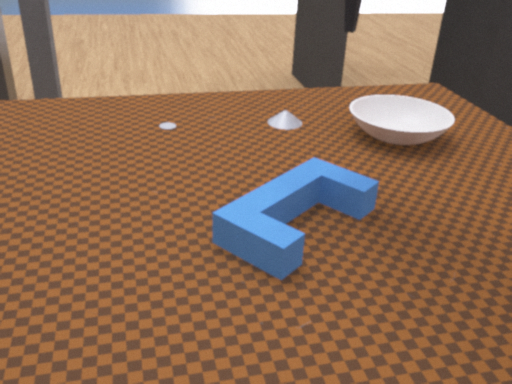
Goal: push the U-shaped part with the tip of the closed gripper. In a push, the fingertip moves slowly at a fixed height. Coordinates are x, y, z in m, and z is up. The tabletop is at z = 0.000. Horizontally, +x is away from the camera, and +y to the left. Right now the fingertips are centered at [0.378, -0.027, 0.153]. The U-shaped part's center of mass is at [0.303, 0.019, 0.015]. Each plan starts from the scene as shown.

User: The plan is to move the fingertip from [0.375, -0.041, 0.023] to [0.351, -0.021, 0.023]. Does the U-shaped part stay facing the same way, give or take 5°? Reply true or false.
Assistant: true

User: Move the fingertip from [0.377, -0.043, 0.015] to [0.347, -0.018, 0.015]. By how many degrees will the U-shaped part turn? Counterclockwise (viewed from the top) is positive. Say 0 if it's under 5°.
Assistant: 0
